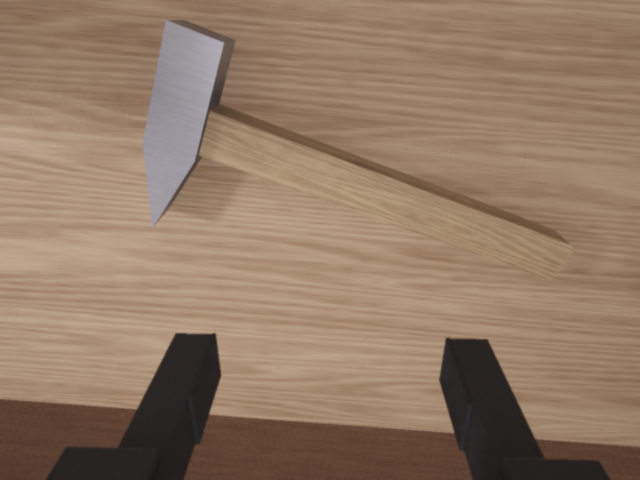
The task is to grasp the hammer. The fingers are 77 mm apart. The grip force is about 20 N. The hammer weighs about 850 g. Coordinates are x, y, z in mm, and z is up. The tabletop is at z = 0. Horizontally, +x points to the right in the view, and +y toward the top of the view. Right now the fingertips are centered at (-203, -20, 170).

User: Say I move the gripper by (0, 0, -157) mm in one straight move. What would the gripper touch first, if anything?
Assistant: The hammer
